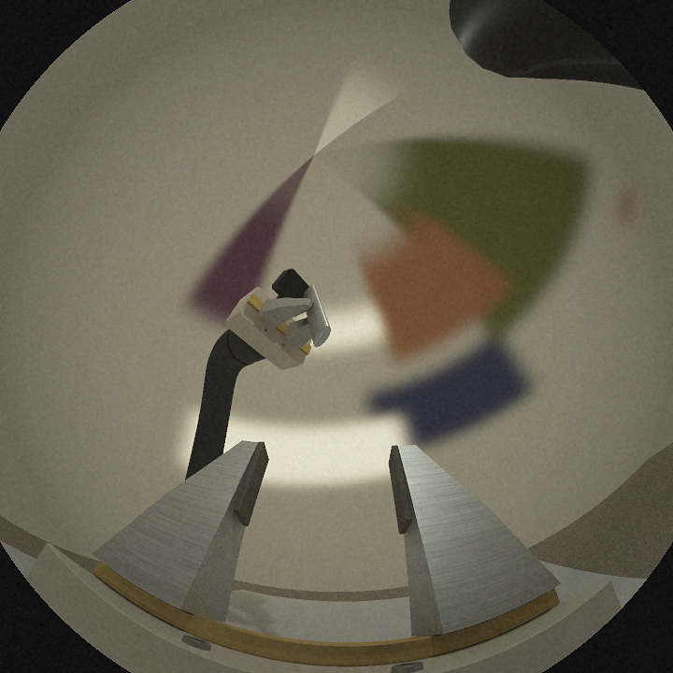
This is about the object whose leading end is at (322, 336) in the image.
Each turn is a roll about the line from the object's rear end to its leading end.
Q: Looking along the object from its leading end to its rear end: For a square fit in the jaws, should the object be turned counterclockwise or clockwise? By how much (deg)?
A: 18° clockwise
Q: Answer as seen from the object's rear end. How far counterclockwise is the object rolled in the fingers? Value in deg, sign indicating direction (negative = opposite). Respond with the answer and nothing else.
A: -18
